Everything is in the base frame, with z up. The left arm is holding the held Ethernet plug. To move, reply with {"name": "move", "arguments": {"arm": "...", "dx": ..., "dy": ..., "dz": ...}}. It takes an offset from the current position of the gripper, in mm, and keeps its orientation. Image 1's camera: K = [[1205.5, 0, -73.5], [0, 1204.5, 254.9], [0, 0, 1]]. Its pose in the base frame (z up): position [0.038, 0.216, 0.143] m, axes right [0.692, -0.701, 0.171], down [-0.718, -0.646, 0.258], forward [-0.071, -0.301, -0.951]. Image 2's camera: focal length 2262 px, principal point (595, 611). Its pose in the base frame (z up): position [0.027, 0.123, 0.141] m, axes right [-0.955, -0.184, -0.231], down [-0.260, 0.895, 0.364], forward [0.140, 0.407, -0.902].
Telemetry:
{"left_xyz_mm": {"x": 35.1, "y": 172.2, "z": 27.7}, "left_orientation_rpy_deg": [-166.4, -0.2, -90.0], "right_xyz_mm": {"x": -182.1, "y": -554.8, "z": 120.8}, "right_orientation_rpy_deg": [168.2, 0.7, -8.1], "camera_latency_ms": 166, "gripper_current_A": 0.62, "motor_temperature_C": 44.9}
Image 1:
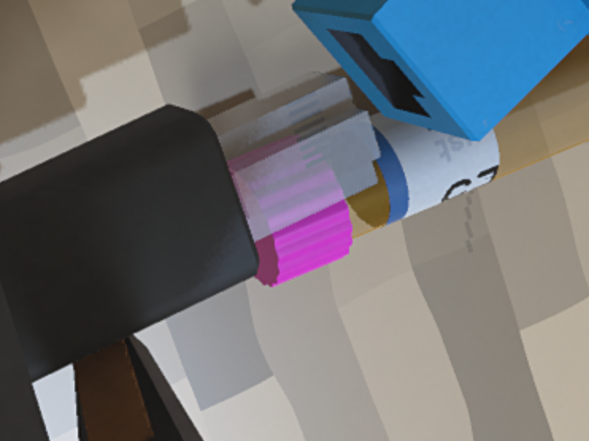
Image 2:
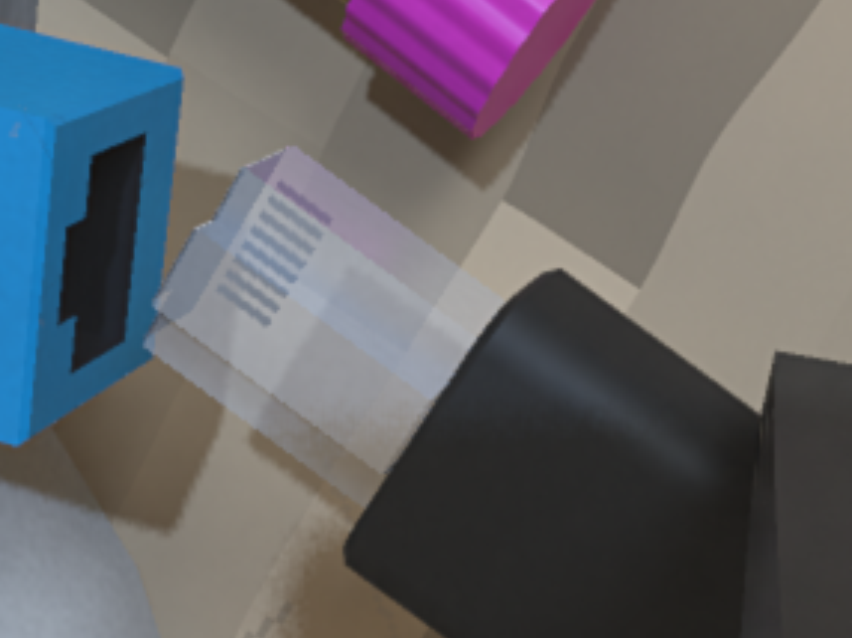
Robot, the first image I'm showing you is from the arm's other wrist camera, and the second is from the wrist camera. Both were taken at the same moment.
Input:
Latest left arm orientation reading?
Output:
[-166.4, -0.2, -90.0]
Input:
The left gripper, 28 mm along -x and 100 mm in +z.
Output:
{"name": "move", "arguments": {"arm": "left", "dx": -28.0, "dy": 0.0, "dz": 100.0}}
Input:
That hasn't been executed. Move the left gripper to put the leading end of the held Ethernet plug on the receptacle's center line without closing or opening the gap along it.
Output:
{"name": "move", "arguments": {"arm": "left", "dx": 0.0, "dy": 1.8, "dz": 0.5}}
